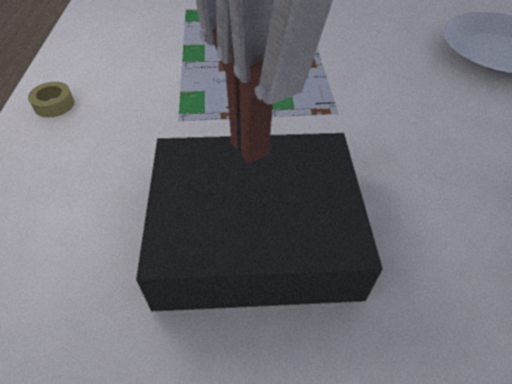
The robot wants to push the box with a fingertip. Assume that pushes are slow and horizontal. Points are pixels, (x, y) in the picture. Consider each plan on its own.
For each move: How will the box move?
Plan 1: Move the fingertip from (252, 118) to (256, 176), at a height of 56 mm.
It slides along with almost no turn.
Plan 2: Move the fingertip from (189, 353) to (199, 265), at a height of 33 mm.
It slides, and turns clockwise by about 10° (seen from above).
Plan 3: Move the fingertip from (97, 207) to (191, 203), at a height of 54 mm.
It slides along with almost no turn.
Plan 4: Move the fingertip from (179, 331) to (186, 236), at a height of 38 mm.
It slides, and turns clockwise by about 20° (seen from above).
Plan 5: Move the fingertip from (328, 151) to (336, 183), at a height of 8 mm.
It slides, and turns clockwise by about 15° (seen from above).
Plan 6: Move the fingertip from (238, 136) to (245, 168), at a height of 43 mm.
It slides along with almost no turn.
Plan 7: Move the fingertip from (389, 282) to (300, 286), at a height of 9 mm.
It slides, and turns clockwise by about 20° (seen from above).
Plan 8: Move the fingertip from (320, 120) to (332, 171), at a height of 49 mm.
It slides, and turns clockwise by about 15° (seen from above).
